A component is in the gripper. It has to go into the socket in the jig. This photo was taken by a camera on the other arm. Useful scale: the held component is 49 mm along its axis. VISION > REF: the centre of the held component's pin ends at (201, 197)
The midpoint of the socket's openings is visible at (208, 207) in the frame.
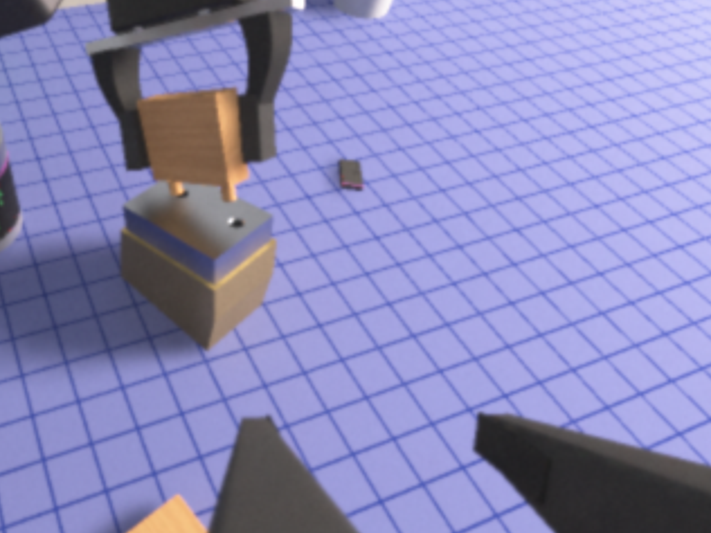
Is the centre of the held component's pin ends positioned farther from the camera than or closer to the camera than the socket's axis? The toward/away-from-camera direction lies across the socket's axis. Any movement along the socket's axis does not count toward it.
closer
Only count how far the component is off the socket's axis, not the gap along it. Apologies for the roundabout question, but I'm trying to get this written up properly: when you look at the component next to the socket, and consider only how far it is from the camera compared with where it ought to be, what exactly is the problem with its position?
It's too close to the camera
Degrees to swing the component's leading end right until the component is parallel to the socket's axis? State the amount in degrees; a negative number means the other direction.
-9
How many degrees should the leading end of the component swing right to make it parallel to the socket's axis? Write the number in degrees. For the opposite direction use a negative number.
-9
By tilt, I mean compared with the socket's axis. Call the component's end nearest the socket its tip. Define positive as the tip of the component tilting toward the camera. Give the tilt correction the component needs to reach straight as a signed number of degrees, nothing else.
-19
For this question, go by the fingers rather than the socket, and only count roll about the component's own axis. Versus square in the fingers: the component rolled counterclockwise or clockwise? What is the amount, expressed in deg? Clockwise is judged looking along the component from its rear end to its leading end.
clockwise, 18 deg
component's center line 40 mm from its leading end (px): (186, 114)
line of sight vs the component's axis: 73 deg
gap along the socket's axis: 9.2 mm
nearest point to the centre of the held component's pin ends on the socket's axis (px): (208, 192)
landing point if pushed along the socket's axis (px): (201, 211)
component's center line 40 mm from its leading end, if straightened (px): (200, 123)
